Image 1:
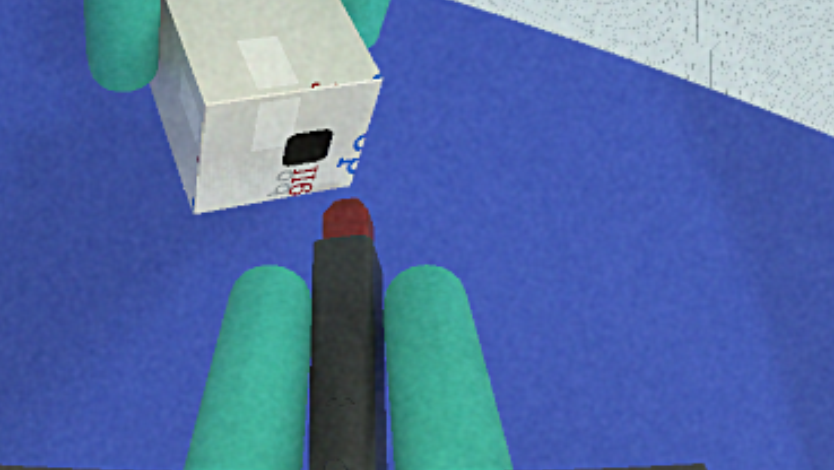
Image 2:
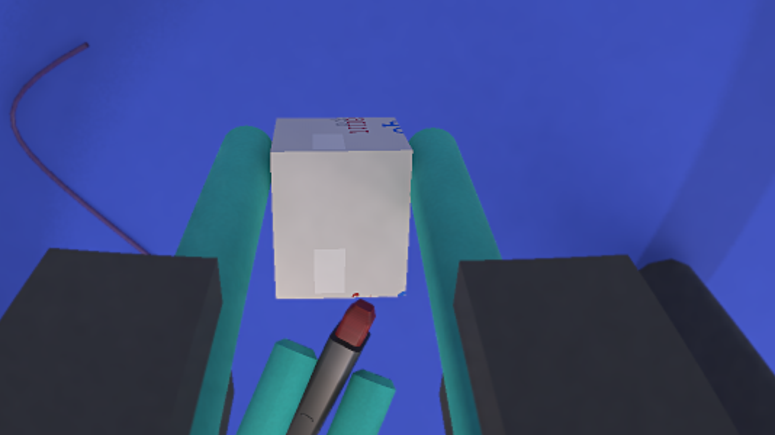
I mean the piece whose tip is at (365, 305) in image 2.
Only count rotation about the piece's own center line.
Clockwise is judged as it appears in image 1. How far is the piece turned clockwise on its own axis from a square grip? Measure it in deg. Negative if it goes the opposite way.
-11
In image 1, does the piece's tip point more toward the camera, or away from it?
Away
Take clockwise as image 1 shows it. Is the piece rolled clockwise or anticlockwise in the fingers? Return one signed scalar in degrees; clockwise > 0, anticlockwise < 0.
-11
